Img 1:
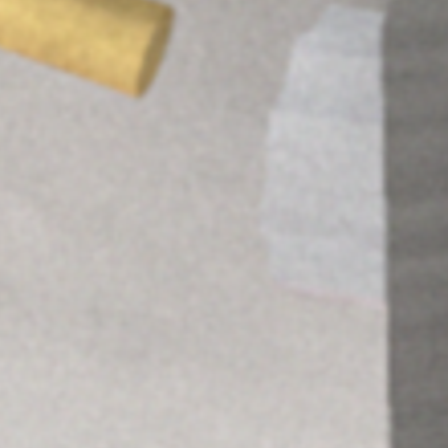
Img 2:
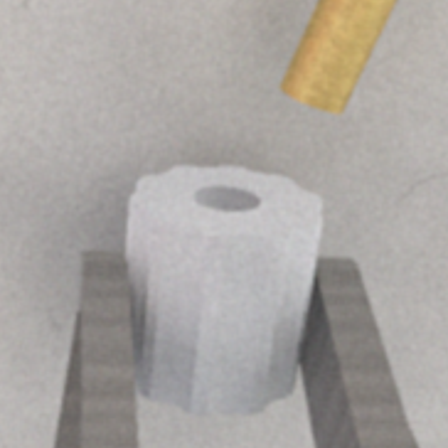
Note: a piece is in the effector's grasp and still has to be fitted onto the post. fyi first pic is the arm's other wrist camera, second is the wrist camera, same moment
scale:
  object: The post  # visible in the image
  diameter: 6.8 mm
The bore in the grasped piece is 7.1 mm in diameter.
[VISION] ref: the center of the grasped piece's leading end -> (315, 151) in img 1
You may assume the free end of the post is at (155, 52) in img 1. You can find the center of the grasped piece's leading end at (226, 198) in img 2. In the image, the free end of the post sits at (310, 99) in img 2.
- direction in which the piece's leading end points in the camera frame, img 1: [-0.92, -0.15, 0.37]
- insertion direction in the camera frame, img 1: [-0.93, -0.34, 0.14]
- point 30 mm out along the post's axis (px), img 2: (196, 345)
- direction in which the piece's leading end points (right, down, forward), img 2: [0.03, -0.89, -0.46]
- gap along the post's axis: 12 mm
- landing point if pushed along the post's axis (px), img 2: (276, 88)
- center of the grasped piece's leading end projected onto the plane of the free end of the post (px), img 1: (150, 91)
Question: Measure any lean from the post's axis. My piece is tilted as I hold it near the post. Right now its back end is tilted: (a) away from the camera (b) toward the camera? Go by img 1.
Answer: b
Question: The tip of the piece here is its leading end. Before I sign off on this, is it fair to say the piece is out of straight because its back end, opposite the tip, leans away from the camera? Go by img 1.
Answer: No
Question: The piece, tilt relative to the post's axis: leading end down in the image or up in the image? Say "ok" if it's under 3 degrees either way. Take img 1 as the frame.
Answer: down
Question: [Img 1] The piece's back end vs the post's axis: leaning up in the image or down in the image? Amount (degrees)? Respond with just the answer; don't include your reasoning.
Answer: 10.8 degrees up
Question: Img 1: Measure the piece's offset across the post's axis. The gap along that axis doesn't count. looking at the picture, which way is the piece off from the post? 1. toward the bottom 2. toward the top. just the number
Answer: 1
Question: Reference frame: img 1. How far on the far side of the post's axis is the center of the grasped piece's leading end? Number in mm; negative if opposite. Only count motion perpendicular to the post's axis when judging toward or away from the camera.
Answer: 3
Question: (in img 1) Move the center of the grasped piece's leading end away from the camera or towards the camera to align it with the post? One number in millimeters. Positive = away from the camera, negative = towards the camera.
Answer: -3
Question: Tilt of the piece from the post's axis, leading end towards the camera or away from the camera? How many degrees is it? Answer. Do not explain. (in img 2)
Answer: 5.9 degrees towards
